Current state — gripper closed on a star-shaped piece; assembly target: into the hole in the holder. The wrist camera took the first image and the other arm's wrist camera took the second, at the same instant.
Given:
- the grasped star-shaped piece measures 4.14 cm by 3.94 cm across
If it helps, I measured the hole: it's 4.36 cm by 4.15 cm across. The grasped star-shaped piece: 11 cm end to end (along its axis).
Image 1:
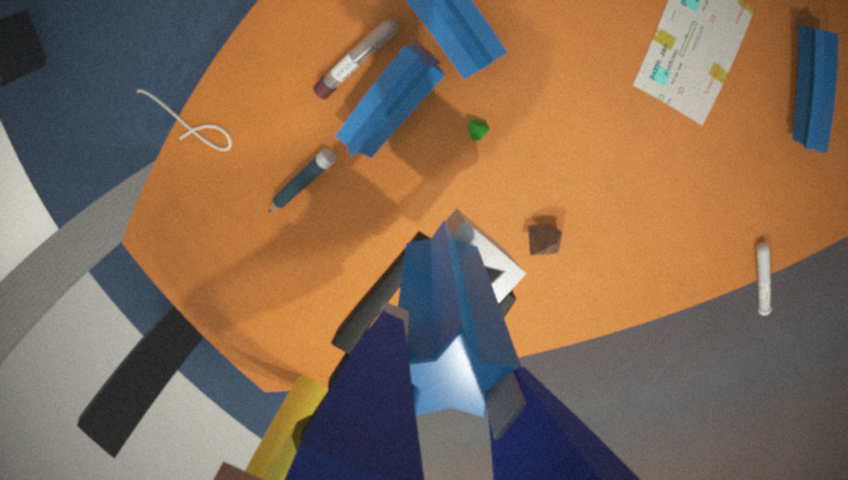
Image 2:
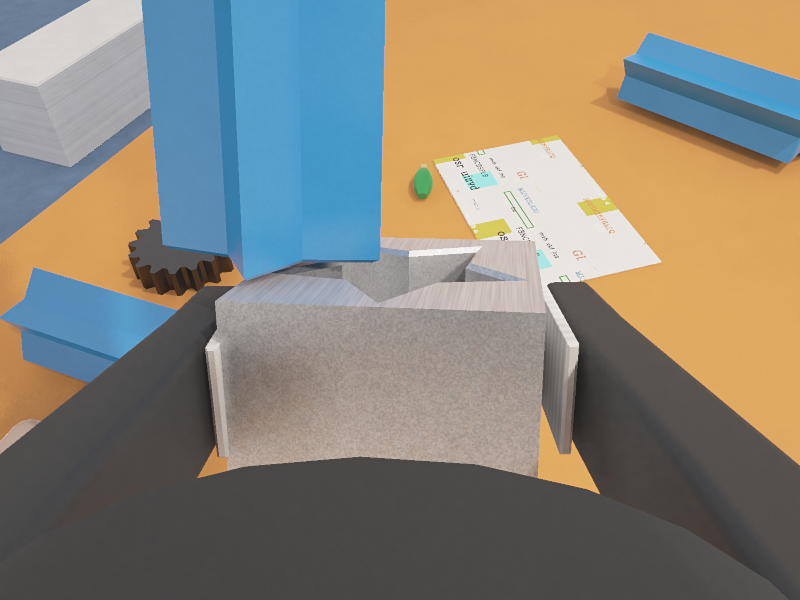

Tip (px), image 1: (441, 254)
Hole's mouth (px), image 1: (467, 281)
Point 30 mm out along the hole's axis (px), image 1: (474, 300)
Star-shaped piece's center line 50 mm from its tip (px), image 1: (445, 295)
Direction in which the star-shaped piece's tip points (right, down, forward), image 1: [0.00, -0.33, 0.94]
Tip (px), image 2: (279, 246)
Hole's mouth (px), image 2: (400, 266)
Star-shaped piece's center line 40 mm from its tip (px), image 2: (273, 27)
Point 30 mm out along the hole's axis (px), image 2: (399, 100)
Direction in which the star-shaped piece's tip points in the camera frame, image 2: [-0.03, 0.93, 0.36]
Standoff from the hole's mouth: 3 mm
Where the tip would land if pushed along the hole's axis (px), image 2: (280, 259)
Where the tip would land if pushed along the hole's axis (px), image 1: (441, 253)

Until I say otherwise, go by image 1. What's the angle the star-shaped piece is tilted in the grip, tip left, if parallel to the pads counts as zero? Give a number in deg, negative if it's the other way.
1.5

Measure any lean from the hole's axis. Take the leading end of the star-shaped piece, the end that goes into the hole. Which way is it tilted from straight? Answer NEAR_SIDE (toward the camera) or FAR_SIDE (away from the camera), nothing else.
NEAR_SIDE

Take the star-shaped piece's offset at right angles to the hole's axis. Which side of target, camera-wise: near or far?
Near.

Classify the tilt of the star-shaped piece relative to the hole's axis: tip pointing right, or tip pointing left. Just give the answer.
Right

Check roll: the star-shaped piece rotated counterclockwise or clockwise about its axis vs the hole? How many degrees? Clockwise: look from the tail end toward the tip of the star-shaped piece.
Counterclockwise, 0.9 degrees

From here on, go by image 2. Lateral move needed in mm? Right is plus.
23 mm

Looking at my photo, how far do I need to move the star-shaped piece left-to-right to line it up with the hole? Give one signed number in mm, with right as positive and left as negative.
+23 mm
